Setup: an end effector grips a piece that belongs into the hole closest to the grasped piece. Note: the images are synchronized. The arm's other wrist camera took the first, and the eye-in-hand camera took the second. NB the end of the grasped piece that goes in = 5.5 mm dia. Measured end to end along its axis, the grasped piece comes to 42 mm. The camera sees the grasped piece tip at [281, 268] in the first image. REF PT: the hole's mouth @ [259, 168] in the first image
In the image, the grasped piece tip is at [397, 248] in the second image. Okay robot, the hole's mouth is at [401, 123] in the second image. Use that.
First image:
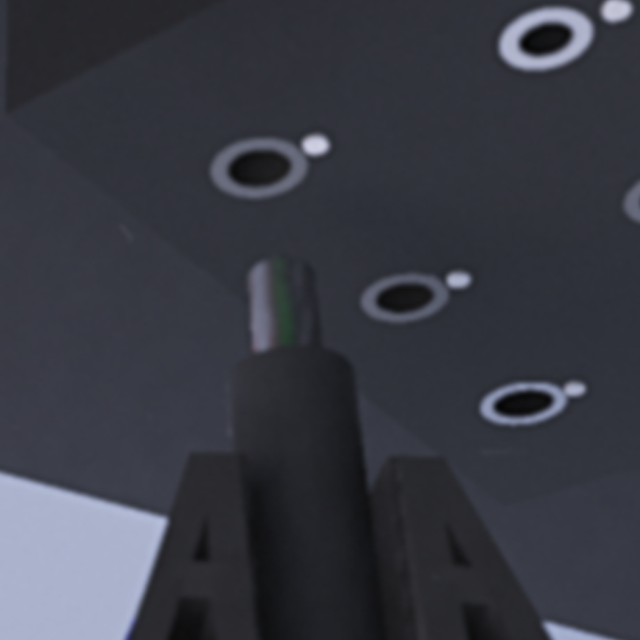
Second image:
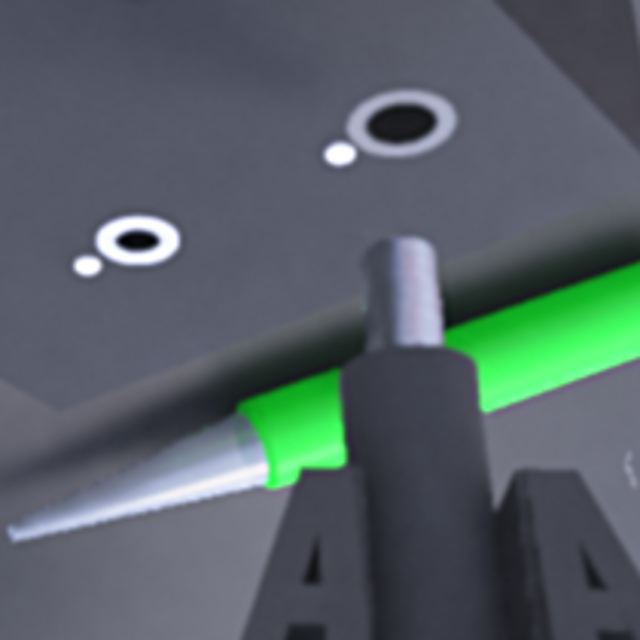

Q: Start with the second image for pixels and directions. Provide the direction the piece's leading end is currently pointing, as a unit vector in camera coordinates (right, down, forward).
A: [0.02, -0.88, 0.48]

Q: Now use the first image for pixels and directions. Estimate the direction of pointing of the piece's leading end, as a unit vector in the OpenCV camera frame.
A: [0.04, -0.83, 0.55]

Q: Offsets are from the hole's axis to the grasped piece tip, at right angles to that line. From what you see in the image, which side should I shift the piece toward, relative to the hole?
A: The left

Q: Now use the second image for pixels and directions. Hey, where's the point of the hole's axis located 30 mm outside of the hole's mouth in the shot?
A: [433, 467]

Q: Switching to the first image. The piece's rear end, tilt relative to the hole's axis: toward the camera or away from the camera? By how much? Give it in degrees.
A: Toward, 1.7 degrees

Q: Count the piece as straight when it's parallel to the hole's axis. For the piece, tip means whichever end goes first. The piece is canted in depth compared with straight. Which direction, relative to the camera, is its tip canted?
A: Away from the camera

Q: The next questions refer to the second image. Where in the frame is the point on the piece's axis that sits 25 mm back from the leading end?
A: [424, 556]

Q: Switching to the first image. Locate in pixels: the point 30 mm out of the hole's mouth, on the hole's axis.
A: [284, 471]

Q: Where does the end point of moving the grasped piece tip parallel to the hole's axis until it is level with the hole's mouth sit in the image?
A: [272, 163]

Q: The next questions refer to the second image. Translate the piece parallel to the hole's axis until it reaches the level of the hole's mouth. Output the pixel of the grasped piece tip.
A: [386, 129]

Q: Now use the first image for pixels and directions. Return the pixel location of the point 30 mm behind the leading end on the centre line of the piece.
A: [310, 596]

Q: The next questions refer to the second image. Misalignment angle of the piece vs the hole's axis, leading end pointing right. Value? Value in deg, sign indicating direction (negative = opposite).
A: 0.0
